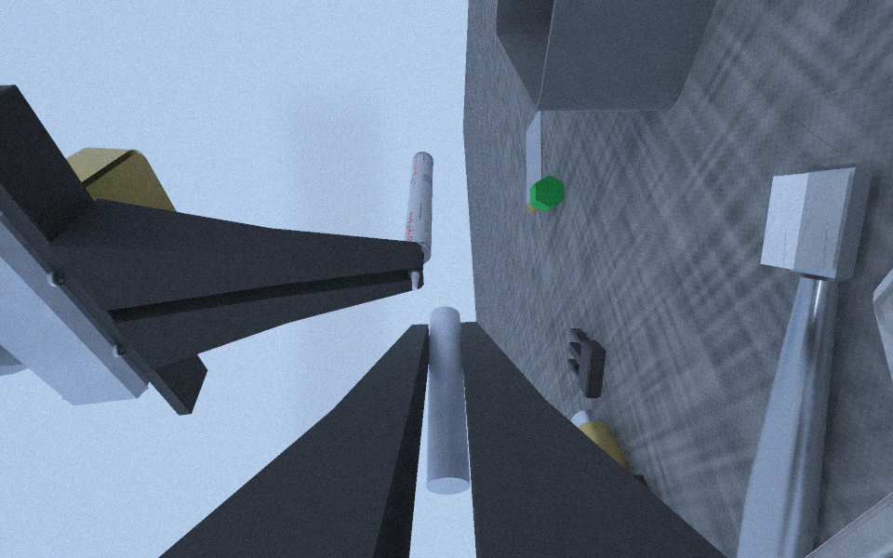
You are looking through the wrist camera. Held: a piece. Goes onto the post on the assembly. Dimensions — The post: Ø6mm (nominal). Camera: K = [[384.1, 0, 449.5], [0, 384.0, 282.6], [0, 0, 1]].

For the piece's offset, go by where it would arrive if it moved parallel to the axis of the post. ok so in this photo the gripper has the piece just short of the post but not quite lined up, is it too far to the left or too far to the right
too far to the right
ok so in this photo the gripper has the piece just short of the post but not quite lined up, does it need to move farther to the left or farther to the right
farther to the left
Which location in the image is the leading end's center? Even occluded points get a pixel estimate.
[444, 316]
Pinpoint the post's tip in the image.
[414, 288]
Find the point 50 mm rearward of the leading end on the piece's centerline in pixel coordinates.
[447, 468]
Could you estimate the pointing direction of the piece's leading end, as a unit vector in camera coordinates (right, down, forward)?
[-0.02, -0.67, 0.74]
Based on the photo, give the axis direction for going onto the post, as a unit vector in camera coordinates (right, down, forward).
[-0.02, -0.67, 0.74]
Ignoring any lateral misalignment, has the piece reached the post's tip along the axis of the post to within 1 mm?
no
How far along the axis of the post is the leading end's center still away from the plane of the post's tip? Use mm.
14.5 mm
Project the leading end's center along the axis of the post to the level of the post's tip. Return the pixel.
[444, 287]
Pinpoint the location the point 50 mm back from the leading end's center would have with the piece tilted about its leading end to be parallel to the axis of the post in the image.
[447, 468]
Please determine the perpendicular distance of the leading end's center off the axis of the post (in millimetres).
10.9 mm
